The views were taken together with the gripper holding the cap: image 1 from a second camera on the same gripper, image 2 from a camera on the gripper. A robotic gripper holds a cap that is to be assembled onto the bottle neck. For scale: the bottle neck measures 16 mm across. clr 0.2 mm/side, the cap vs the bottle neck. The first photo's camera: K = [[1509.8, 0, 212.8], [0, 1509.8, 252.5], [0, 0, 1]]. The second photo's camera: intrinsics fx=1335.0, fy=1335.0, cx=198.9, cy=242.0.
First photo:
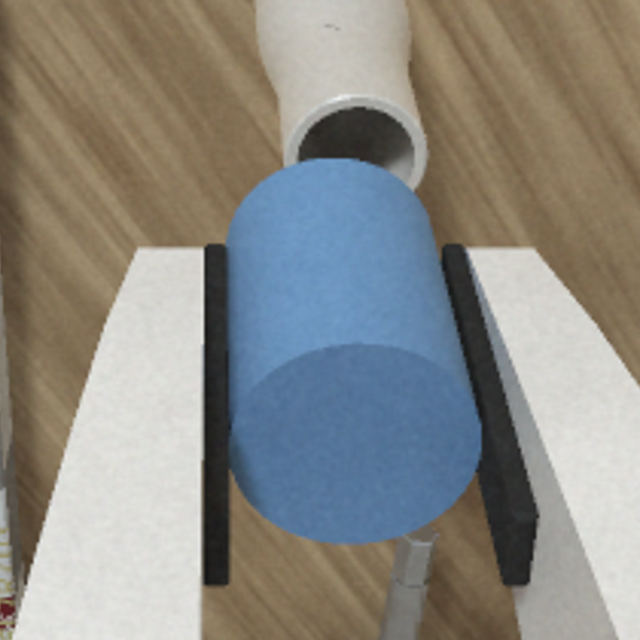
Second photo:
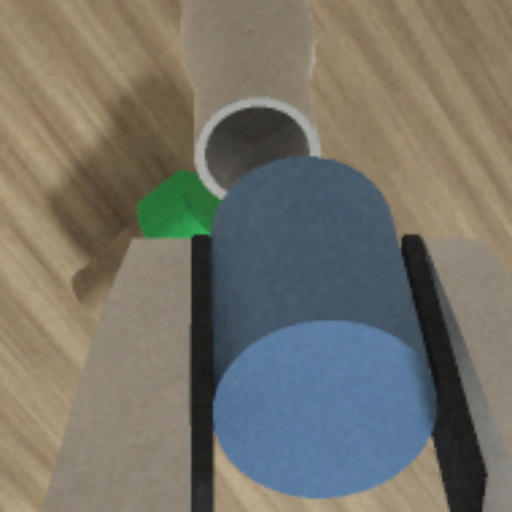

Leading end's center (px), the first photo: [329, 248]
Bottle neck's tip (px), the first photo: [355, 160]
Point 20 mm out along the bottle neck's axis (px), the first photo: [372, 253]
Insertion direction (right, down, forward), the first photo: [0.00, -0.51, 0.86]
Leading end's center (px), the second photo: [301, 236]
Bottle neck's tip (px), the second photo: [257, 154]
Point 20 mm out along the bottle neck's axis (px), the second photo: [263, 235]
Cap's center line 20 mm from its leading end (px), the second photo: [315, 339]
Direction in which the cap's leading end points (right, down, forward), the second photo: [0.00, -0.51, 0.86]
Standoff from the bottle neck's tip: 20 mm
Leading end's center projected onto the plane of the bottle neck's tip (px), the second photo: [291, 156]
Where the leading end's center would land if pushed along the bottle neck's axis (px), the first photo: [317, 157]
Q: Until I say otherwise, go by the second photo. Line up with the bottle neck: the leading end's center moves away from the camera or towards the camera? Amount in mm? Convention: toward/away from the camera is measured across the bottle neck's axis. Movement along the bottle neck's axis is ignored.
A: 1 mm towards
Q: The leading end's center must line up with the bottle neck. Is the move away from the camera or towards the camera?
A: Towards
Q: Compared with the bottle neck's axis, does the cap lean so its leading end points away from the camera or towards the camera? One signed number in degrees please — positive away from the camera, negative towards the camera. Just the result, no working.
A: 0
